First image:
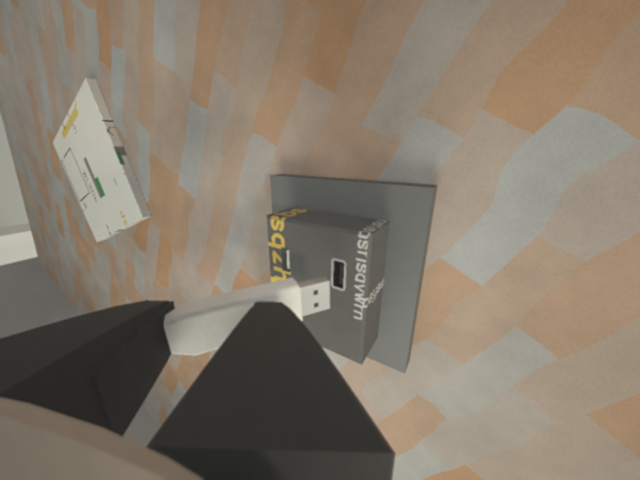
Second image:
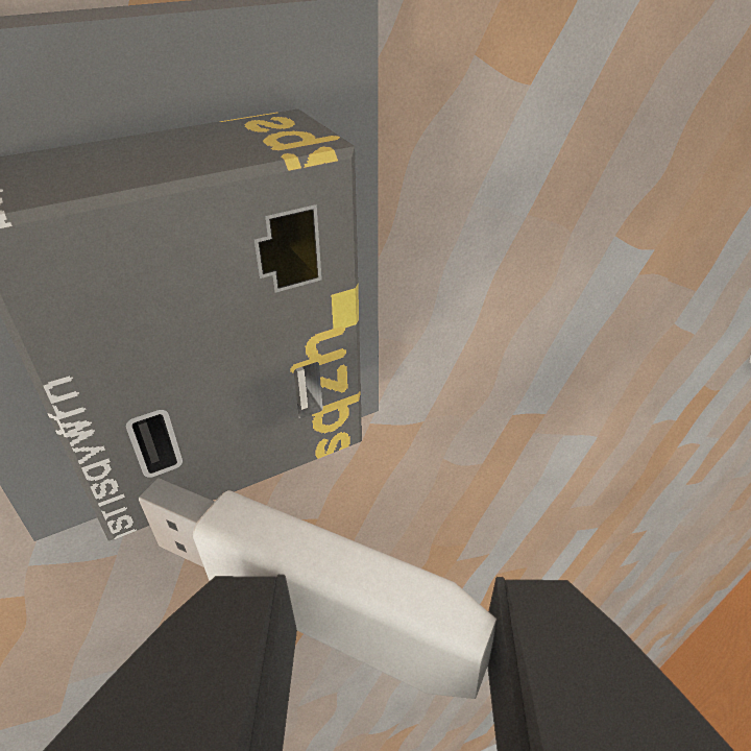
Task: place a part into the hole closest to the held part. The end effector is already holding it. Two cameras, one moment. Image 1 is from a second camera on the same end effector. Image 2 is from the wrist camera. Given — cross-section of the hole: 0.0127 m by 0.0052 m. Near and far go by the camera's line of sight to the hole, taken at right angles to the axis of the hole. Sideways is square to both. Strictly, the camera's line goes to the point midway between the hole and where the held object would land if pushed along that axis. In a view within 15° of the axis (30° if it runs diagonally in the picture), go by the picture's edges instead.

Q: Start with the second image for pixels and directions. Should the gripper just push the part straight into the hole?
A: No. Swing the part's rear end 34° left and 2° to the far side, pivoting on its tip. Move the part 3.1 mm right. Then guide it straight in.
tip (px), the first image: [327, 292]
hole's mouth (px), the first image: [338, 274]
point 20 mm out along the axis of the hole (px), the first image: [313, 295]
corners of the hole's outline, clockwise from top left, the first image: [333, 259], [344, 262], [343, 289], [332, 285]
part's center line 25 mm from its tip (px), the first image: [261, 309]
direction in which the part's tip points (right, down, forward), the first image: [0.91, -0.16, 0.37]
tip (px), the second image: [158, 512]
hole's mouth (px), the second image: [155, 444]
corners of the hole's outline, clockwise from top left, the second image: [130, 423], [162, 412], [178, 463], [149, 474]
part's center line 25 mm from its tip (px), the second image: [293, 573]
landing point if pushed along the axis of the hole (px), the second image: [137, 450]
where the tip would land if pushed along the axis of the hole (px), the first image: [344, 276]
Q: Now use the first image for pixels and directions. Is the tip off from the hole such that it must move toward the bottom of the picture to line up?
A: no
